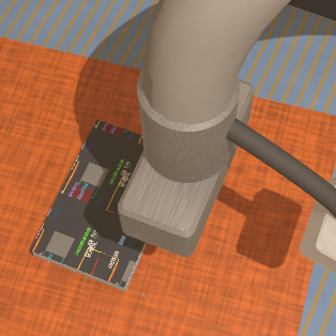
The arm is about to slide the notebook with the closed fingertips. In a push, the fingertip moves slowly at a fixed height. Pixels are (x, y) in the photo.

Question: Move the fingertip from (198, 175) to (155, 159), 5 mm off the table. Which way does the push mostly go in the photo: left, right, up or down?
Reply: left

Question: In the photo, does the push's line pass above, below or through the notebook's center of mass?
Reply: Above it

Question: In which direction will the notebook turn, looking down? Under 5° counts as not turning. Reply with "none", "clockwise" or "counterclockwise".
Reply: counterclockwise
